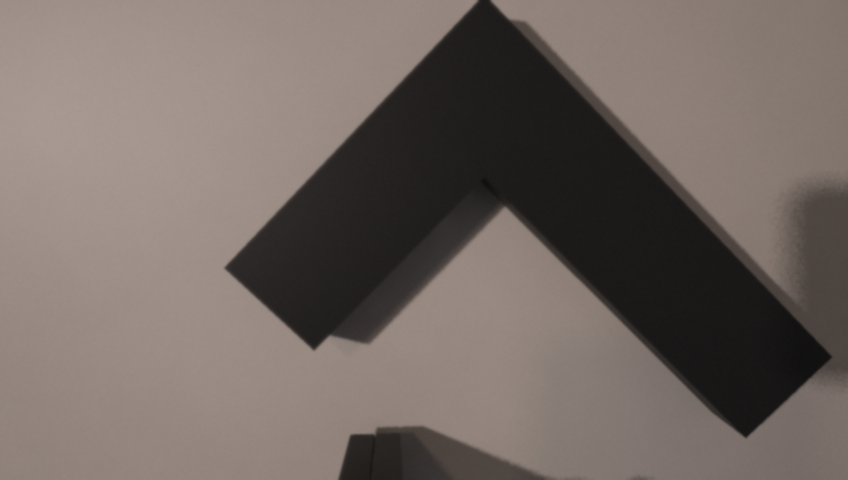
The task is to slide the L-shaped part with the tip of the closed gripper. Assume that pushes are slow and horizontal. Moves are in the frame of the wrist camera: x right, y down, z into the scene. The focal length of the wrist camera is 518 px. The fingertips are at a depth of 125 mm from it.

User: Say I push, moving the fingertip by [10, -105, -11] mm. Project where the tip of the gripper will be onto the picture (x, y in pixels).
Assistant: [419, 15]

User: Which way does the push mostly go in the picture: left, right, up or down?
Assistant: up

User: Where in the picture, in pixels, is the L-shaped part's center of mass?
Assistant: [529, 223]

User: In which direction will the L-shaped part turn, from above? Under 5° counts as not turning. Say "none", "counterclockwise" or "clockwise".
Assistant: clockwise
